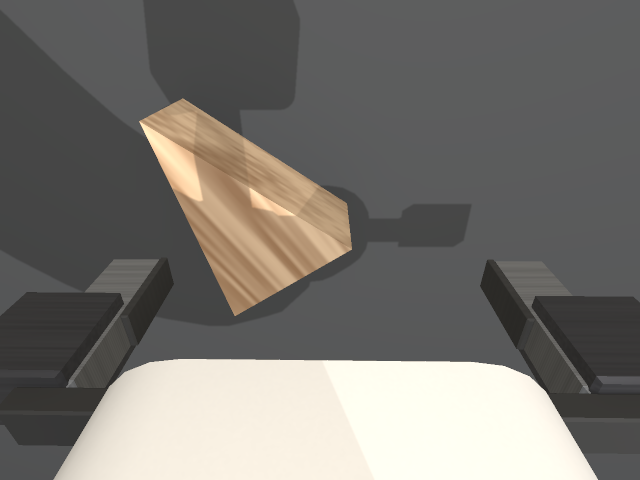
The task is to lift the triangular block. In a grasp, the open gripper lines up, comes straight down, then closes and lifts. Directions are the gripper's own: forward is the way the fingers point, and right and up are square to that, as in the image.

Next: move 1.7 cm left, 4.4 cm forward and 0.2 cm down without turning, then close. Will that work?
Yes.

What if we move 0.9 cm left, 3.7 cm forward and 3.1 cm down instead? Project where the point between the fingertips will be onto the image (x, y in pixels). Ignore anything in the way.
(306, 280)
